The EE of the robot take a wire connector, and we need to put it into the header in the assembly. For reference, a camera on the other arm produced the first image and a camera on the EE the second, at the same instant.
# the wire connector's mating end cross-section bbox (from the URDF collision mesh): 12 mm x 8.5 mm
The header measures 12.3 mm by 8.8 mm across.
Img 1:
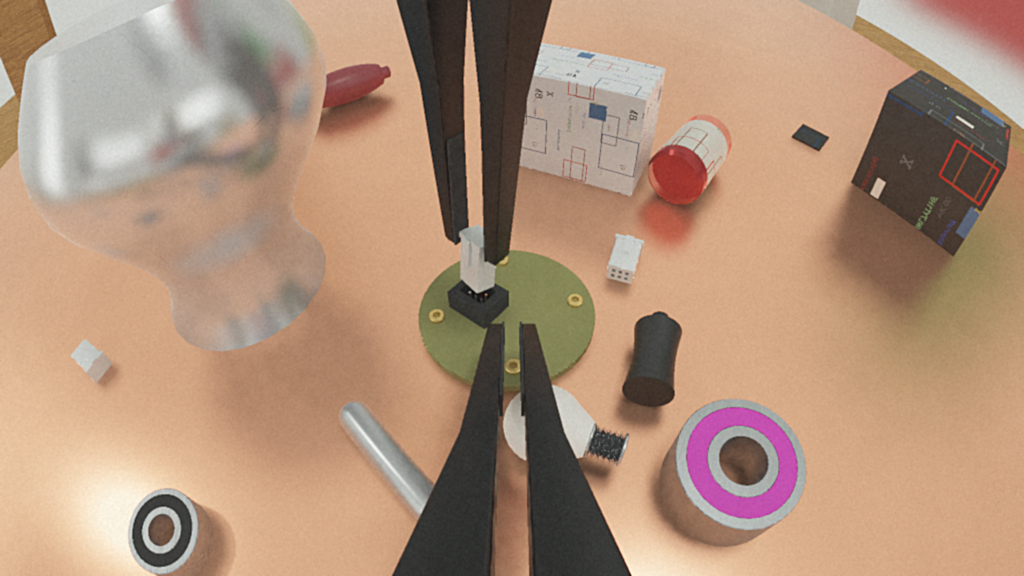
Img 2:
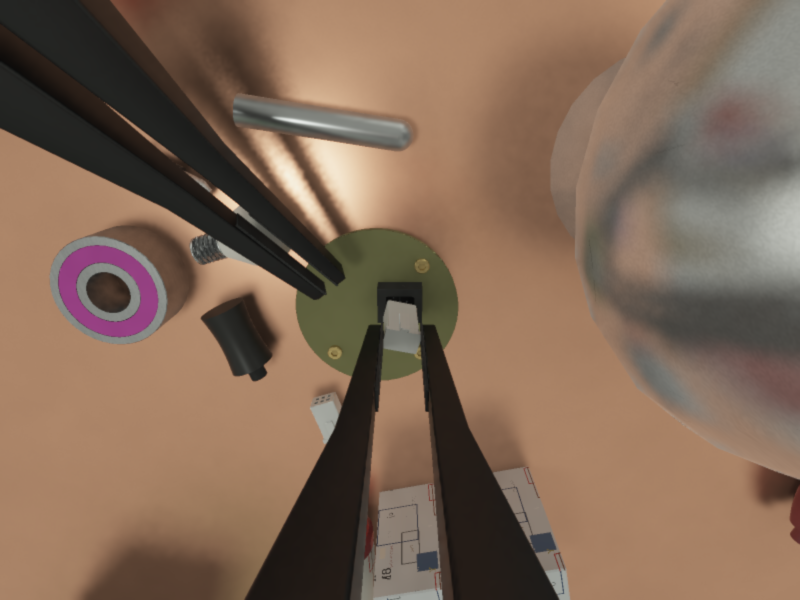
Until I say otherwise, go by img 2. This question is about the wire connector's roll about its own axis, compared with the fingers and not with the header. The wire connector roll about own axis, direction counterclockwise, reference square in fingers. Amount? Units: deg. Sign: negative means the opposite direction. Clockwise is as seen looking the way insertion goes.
-13.9
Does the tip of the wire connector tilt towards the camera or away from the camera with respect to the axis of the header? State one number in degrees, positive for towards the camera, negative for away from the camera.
9.8
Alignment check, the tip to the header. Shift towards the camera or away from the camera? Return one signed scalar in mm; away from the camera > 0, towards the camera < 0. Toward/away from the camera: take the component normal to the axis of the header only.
0.0
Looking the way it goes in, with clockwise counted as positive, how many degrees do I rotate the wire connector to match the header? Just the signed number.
-13.7
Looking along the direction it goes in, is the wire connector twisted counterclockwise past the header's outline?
No.
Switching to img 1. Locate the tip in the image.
(477, 282)
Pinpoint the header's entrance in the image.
(477, 290)
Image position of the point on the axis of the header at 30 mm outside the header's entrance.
(473, 233)
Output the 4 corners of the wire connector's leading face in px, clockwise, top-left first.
(459, 277), (477, 270), (494, 286), (477, 293)
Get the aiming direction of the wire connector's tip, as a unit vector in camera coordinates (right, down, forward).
[-0.07, 0.79, 0.61]
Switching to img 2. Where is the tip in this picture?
(399, 311)
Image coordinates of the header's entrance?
(399, 306)
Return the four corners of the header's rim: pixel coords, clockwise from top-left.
(385, 296), (414, 296), (414, 316), (385, 316)
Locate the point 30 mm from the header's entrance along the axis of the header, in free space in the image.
(399, 337)
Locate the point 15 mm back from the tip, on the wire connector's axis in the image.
(401, 331)
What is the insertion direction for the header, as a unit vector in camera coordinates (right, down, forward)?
[0.00, -0.34, 0.94]
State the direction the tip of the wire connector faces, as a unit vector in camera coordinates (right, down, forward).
[-0.04, -0.50, 0.87]
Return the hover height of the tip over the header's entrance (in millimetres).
5.0
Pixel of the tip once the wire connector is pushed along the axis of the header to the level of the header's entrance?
(399, 306)
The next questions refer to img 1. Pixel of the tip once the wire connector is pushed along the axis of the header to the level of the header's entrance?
(477, 290)
